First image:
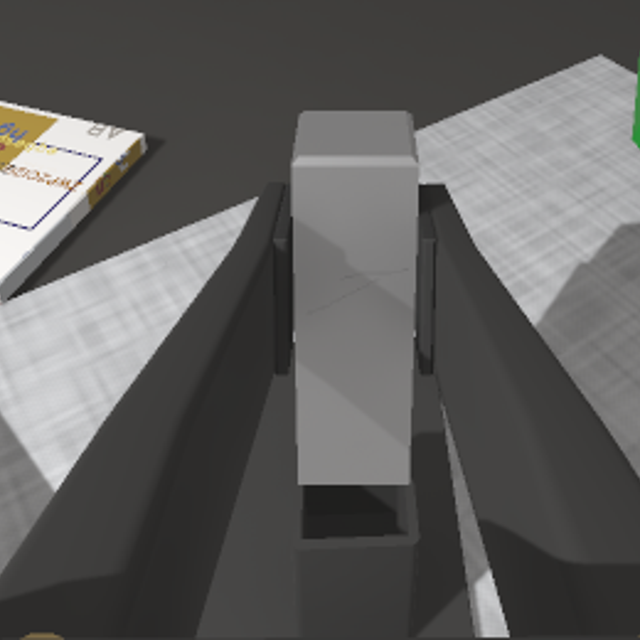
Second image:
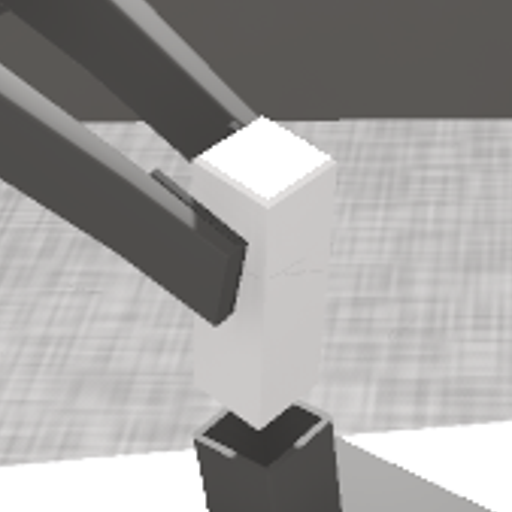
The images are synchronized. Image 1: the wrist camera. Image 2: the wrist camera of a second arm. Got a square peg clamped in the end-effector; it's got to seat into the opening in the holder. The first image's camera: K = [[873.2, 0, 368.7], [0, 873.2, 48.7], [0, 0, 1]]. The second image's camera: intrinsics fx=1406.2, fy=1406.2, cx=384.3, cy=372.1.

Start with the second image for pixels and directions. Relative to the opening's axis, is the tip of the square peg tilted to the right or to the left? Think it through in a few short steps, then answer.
Tip at (256, 386)
50 mm back along its center line: (262, 226)
If it were straight, that would be at (229, 208)
The difference has a component of 30.0 px to the right
At about 4.76 px/mm, that's 30.0 / 4.76 = 6.3 mm
Its upper end leans asin(6.3 / 50) = 7° that way, so its tip points to the left
Answer: Left
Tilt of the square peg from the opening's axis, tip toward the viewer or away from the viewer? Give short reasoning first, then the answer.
If it were straight, the square peg would be seen about 50° from end-on
It's seen about 42° from end-on
Its upper end leans 50 - 42 = 8° toward the viewer, so its tip points away from the viewer
Answer: Away
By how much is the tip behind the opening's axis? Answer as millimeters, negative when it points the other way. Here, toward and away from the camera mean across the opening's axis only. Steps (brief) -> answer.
The second image: tip at (256, 386), opening at (262, 426)
The first image: tip at (353, 448), opening at (353, 486)
Let g be the gap along the axis, d the offset away from the second image's camera, and s the offset to the right in the second image
s ≈ 0.0 mm
In the second image it looks 9.4 mm out along the axis: 0.75 g + 0.66 d = 9.4
In the first image it looks 6.9 mm out along the axis: 0.55 g - 0.63 d + 0.55 s = 6.9
Solving: g = 12.5 mm, d = 0.0 mm
Answer: 0.0
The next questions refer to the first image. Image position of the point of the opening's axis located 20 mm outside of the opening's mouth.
(353, 423)
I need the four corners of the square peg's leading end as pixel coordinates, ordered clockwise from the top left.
(309, 414), (398, 414), (402, 485), (304, 485)
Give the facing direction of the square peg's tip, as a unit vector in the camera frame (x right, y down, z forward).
[-0.01, 0.94, 0.33]
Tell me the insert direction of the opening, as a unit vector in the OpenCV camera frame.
[-0.01, 0.86, 0.50]
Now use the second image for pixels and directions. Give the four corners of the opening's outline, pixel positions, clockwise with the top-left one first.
(201, 434), (258, 387), (323, 418), (267, 468)
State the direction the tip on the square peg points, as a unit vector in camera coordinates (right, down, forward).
[-0.09, 0.68, 0.73]
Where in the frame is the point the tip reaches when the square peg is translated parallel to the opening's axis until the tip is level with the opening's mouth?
(262, 426)
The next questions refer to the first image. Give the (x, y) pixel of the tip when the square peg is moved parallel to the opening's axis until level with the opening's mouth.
(353, 486)
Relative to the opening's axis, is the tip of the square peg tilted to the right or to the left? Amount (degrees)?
0°
